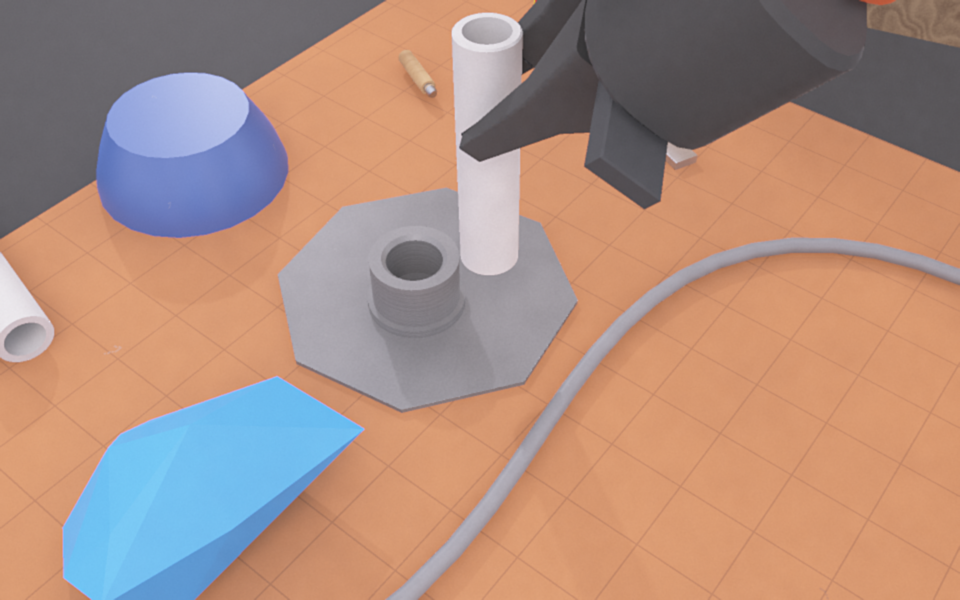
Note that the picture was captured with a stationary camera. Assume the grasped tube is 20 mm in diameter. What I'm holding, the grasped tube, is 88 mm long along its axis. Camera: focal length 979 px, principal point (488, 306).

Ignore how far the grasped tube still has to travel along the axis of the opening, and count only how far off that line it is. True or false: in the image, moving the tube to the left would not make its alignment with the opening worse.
True
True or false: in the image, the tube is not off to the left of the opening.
True
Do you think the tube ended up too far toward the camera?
Yes
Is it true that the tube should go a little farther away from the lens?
Yes
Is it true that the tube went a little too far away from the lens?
No
